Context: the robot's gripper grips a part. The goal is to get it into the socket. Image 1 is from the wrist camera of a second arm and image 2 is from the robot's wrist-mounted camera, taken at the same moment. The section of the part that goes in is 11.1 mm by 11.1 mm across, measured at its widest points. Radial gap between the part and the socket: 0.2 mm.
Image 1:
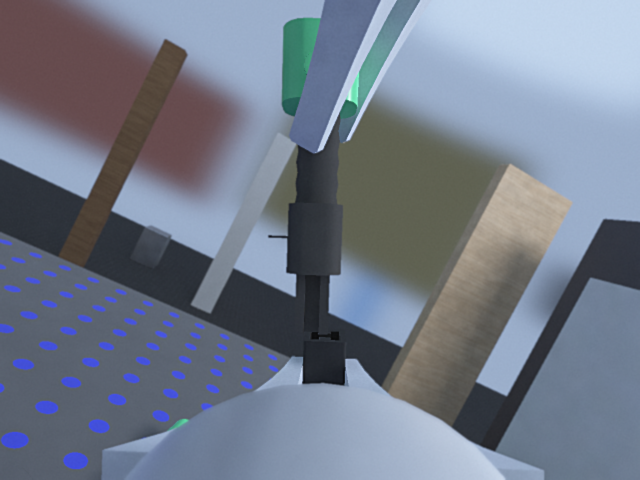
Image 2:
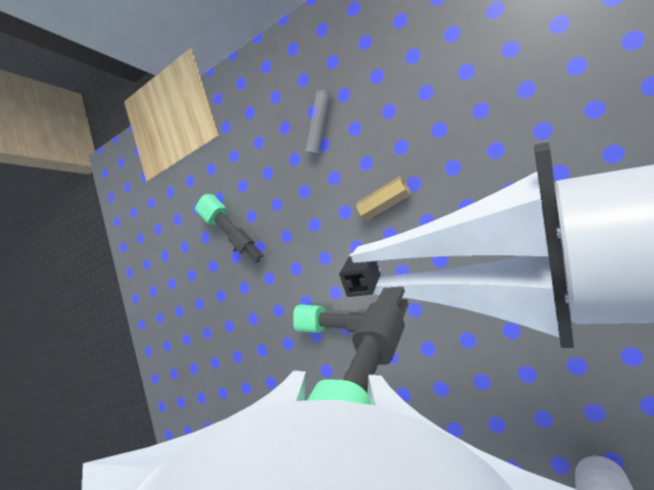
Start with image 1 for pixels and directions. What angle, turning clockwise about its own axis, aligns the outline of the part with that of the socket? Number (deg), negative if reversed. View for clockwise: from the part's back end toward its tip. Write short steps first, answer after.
Across its tip, its midline runs from (296, 329) to (327, 330)
Matched to the socket, that would run from (296, 329) to (327, 330)
So it's rolled about 0°
Answer: 0
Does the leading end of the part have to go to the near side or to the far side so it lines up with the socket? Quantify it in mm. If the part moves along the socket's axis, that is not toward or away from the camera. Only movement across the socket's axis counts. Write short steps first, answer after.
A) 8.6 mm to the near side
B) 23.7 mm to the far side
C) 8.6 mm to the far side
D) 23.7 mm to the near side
Image 1: tip at (311, 330), socket at (325, 334)
Image 2: tip at (396, 295), socket at (356, 283)
Let g be the gap along the axis, d the offset away from image 1's camera, and s the offset to the right in image 1
s ≈ -5.1 mm
In image 1 it looks 1.3 mm out along the axis: 0.95 g + 0.31 d + 0.01 s = 1.3
In image 2 it looks 21.5 mm across the axis (right is positive): -0.77 d - 0.64 s = 21.5
Solving: g = 9.2 mm, d = -23.7 mm
Answer: B
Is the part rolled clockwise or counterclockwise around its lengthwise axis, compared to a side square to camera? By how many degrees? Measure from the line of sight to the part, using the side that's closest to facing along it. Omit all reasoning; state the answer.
2 deg clockwise
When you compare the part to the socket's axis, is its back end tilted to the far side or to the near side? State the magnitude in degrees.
5 deg to the far side
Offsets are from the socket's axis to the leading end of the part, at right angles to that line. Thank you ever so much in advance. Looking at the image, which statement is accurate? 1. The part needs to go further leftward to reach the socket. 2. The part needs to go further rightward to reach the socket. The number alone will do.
2
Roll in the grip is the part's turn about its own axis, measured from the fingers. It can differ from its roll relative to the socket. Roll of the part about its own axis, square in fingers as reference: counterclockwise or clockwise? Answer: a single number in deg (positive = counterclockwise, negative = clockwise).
21
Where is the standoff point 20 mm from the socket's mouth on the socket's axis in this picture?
(326, 285)
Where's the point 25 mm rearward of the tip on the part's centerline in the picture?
(314, 257)
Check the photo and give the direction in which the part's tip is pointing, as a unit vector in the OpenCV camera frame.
[-0.04, 1.00, 0.00]
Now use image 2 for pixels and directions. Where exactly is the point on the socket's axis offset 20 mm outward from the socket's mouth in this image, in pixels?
(346, 303)
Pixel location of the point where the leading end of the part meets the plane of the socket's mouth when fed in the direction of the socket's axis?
(399, 286)
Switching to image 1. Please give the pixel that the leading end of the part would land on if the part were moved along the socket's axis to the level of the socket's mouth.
(310, 356)
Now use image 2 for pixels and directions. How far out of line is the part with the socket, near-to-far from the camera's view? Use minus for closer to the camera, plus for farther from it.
-9.4 mm
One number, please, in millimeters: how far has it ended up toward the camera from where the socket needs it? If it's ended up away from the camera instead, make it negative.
+9.4 mm
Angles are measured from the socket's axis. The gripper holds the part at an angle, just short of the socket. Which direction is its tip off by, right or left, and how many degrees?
Right, 4 degrees
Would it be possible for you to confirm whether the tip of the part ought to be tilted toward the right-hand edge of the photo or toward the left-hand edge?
It ought to be tilted toward the left-hand edge.
